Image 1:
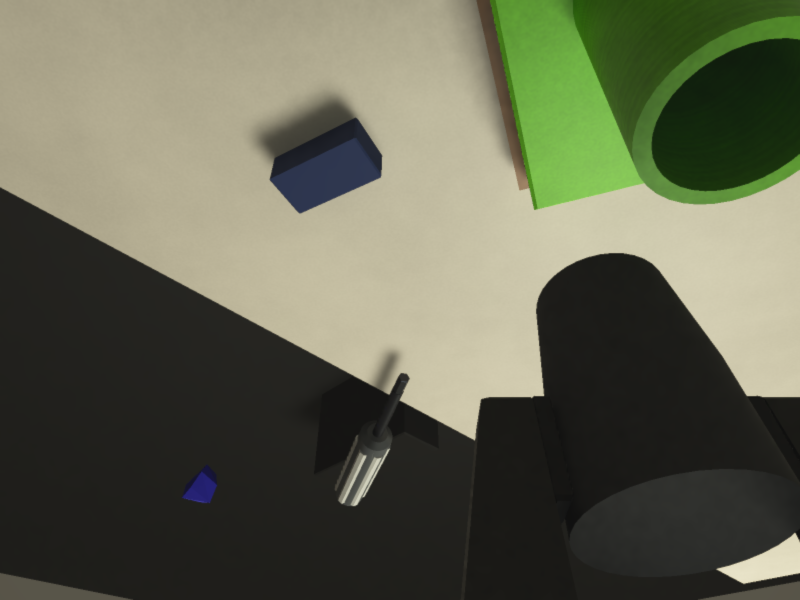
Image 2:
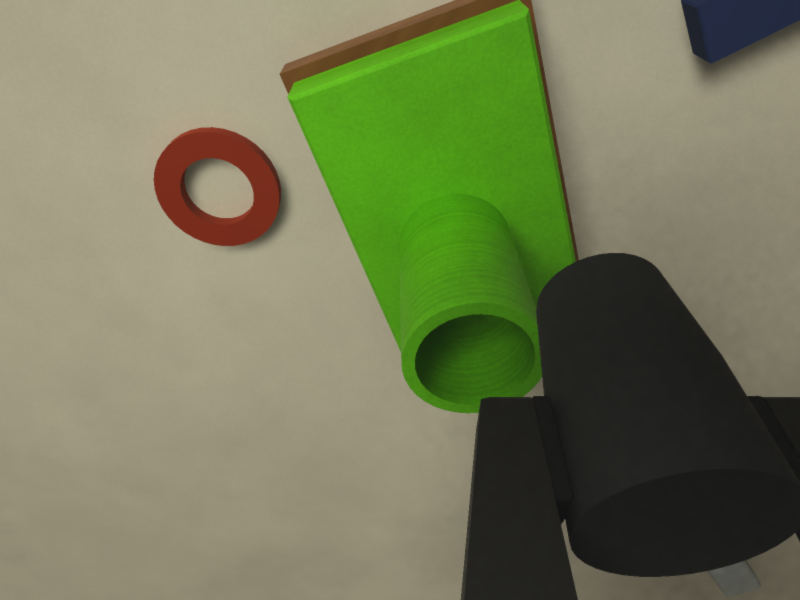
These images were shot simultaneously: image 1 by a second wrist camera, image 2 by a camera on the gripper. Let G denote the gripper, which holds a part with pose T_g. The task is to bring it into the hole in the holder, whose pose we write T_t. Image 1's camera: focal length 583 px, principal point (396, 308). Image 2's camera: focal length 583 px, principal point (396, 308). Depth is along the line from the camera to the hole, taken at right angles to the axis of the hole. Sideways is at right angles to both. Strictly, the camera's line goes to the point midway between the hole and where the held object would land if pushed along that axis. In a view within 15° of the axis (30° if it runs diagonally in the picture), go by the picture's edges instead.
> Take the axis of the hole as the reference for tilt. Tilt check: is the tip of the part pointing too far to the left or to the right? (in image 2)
right
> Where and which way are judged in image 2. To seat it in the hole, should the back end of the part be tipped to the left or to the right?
right
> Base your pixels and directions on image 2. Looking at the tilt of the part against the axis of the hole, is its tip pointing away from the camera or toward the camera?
Toward
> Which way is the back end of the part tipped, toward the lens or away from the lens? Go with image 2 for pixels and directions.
Away from the lens
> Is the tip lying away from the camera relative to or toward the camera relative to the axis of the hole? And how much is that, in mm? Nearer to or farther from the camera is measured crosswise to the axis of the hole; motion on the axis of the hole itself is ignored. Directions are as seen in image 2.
Toward, 17.2 mm
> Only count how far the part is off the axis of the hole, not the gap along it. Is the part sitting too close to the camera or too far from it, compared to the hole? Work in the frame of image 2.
Too close
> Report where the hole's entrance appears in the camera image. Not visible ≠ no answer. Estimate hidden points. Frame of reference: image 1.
(741, 123)
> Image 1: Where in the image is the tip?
(599, 302)
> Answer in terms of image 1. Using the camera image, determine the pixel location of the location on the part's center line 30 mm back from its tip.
(660, 465)
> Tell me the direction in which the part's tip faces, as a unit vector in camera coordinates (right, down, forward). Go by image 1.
[0.00, -0.68, 0.73]
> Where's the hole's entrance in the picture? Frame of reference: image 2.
(474, 362)
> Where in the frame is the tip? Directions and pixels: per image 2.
(599, 302)
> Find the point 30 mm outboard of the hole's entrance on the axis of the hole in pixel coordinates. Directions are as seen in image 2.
(495, 484)
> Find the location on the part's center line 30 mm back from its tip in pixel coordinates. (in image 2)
(660, 465)
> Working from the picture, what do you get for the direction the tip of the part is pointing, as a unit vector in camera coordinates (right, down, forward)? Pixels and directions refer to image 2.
[0.00, -0.68, 0.73]
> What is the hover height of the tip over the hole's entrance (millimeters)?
13.2 mm
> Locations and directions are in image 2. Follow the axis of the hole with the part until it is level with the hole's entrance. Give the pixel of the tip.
(578, 259)
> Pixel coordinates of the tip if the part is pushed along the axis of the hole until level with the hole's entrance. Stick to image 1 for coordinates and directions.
(583, 246)
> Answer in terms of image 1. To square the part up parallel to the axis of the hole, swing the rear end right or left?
Left
